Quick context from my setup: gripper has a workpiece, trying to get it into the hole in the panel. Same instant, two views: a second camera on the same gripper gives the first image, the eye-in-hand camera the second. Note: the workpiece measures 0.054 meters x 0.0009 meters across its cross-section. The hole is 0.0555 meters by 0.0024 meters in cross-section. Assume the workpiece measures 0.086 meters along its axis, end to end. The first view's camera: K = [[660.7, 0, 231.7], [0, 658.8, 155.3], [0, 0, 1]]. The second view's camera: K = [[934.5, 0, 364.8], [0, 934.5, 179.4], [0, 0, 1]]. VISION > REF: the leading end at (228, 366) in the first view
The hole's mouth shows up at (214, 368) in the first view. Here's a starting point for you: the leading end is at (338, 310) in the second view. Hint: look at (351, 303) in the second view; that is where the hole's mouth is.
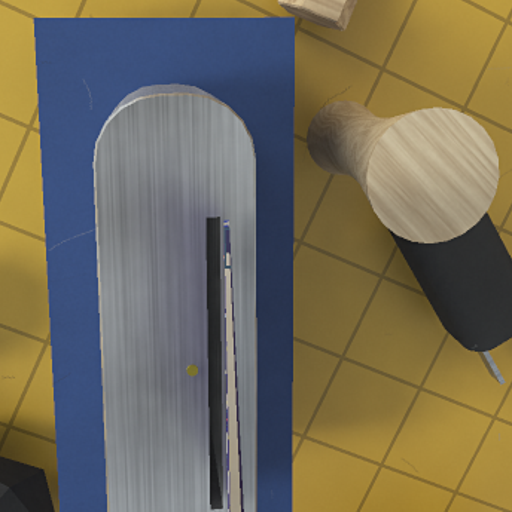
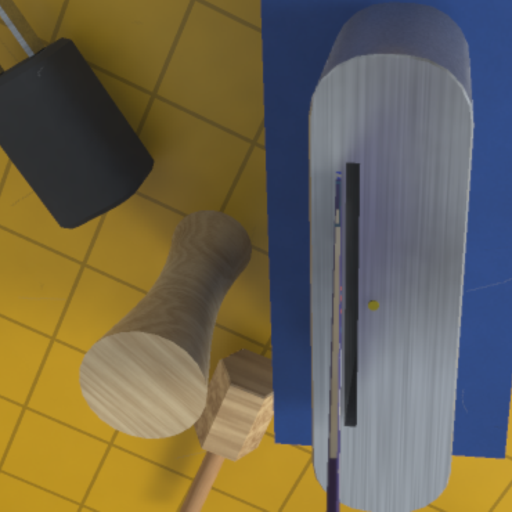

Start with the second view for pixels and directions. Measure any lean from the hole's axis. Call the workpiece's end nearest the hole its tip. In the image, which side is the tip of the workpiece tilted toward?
Left
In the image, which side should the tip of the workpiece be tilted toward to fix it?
Right
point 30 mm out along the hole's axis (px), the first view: (236, 472)
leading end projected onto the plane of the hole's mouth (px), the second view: (339, 306)
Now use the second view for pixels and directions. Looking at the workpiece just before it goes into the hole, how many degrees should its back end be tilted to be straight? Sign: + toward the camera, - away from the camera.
-3°
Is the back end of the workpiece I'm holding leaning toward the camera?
Yes.
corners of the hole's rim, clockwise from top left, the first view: (205, 217), (219, 216), (223, 508), (210, 509)
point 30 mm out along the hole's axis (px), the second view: (332, 407)
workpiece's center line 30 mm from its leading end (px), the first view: (231, 481)
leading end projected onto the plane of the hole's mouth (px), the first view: (227, 363)
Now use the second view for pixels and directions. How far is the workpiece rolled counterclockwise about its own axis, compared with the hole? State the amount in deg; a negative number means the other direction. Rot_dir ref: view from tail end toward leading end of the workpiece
0
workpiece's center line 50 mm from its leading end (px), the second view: (335, 501)
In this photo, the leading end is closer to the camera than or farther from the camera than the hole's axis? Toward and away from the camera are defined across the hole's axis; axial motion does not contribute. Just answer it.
farther
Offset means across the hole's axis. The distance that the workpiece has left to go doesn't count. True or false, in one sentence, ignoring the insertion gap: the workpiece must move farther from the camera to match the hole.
False, it must not move farther from the camera.
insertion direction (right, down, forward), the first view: [-0.12, -0.15, 0.98]
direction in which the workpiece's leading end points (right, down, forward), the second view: [-0.02, -0.37, 0.93]
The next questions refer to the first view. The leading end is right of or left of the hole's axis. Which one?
right
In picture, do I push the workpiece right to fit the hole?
No
